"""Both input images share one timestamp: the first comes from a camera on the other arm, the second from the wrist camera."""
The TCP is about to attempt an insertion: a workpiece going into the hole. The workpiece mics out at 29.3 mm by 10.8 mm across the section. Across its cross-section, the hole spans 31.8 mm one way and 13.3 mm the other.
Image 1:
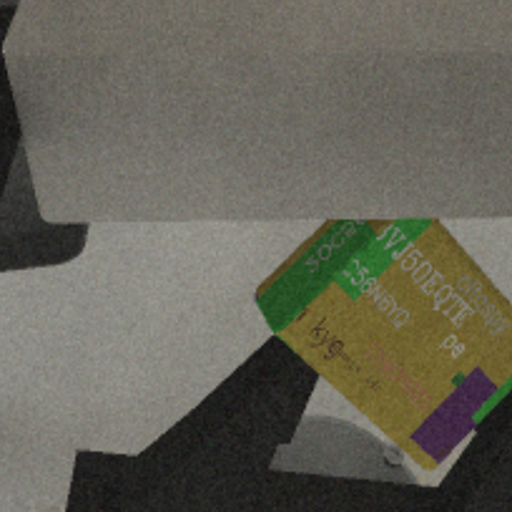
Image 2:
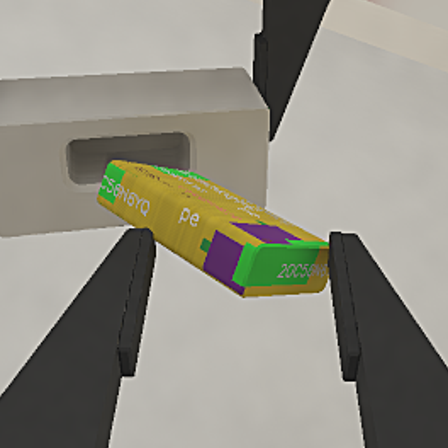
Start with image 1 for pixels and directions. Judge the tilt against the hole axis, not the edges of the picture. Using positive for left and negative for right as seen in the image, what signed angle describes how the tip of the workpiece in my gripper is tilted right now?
33°
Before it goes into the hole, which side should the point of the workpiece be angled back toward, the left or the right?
It should be angled back toward the right.
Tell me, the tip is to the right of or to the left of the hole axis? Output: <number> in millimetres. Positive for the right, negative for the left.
3.9
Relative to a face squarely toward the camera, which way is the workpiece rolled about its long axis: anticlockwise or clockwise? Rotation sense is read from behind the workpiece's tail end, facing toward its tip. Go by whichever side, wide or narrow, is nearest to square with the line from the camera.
anticlockwise
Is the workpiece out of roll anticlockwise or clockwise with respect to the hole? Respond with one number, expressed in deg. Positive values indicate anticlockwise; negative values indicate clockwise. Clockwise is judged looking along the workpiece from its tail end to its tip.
-28
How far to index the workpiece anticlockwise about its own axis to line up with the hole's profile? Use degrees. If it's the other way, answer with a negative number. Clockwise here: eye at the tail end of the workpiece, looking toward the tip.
28
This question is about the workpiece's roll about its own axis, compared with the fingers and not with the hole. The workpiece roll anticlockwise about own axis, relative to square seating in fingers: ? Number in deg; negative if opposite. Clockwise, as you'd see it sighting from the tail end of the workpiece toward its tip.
-27
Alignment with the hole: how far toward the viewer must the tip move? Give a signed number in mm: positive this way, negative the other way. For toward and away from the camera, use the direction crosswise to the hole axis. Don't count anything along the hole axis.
-2.2
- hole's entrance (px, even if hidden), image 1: [305, 150]
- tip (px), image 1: [331, 244]
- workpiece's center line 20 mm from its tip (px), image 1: [398, 313]
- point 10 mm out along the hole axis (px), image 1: [306, 197]
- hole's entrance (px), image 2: [129, 161]
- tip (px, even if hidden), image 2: [149, 187]
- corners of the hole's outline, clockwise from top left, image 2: [63, 142], [190, 133], [191, 178], [69, 188]
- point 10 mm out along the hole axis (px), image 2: [132, 180]
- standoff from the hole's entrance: 17.9 mm
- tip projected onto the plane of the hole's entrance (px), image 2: [144, 152]
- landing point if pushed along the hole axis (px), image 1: [332, 162]
